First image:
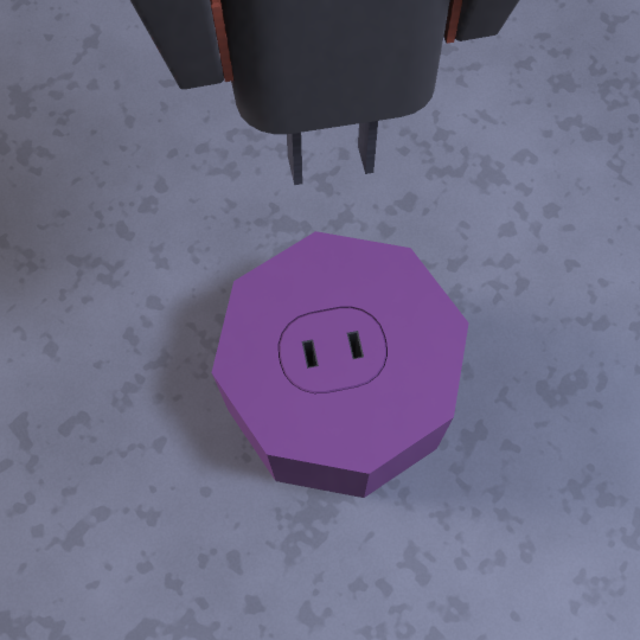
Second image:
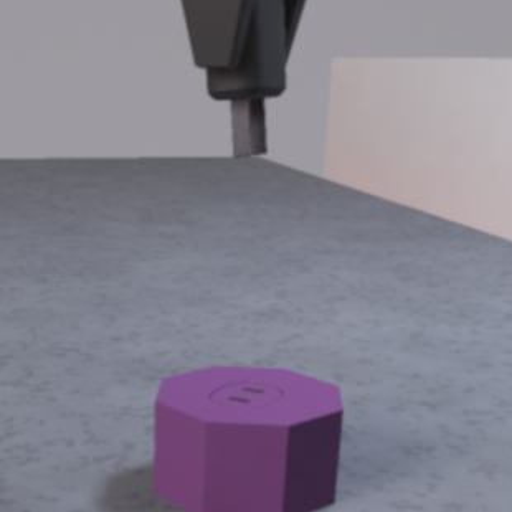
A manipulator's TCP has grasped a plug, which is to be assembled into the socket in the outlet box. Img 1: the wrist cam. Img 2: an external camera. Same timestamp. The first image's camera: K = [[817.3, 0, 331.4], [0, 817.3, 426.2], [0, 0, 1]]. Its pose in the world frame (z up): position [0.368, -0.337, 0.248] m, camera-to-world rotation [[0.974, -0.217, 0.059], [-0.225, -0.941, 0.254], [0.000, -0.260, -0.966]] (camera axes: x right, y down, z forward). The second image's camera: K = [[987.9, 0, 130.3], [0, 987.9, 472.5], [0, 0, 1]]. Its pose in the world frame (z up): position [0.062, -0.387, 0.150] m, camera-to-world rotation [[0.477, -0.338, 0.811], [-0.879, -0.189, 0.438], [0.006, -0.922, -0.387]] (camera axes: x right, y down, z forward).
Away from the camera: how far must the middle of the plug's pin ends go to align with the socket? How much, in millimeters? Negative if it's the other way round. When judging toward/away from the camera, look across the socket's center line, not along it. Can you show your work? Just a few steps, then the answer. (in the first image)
The first image: tip at x=330, y=166, socket at x=332, y=349
The second image: tip at x=250, y=155, socket at x=246, y=394
Let g be the gap along the axis, d the offset away from the first image's camera, and s the offset to the right in the first image
s ≈ -0.5 mm
In the first image it looks 32.2 mm out along the axis: 0.35 g + 0.94 d = 32.2
In the second image it looks 80.0 mm out along the axis: 0.95 g + 0.18 d + 0.26 s = 80.0
Solving: g = 83.8 mm, d = 3.1 mm
Answer: -3.1

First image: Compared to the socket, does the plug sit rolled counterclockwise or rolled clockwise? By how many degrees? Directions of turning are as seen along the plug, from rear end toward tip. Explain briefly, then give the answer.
Across its tip, its midline runs from x=291, y=172 to x=369, y=160
Matched to the socket, that would run from x=291, y=172 to x=369, y=160
So it's rolled about 0°
Answer: 0 degrees

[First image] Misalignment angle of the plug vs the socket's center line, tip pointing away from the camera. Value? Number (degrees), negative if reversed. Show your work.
Tip at x=330, y=166
30 mm back along its center line: x=333, y=23
If it were straight, that would be at x=330, y=46
The difference has a component of 23.8 px away from the camera
At about 5.91 px/mm, that's 23.8 / 5.91 = 4.0 mm
Its rear end leans asin(4.0 / 30) = 8° that way, so its tip points towards the camera
Answer: -8

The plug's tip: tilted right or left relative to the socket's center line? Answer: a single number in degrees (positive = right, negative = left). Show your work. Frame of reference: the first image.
Tip at x=330, y=166
30 mm back along its center line: x=333, y=23
If it were straight, that would be at x=330, y=46
The difference has a component of 2.8 px right
At about 7.03 px/mm, that's 2.8 / 7.03 = 0.4 mm
Its rear end leans asin(0.4 / 30) = 1° that way, so its tip points left
Answer: -1
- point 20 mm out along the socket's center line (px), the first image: x=332, y=321
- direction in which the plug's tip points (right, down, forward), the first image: [-0.01, 0.39, 0.92]
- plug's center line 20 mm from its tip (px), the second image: x=247, y=92
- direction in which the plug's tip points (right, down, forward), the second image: [0.09, 0.95, 0.29]
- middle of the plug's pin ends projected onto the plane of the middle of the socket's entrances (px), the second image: x=238, y=393
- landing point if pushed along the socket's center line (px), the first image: x=330, y=338

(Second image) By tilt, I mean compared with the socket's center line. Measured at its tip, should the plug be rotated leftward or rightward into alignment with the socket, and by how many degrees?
Leftward, 6°

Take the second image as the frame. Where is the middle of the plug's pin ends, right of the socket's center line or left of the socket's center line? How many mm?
2.9 mm left
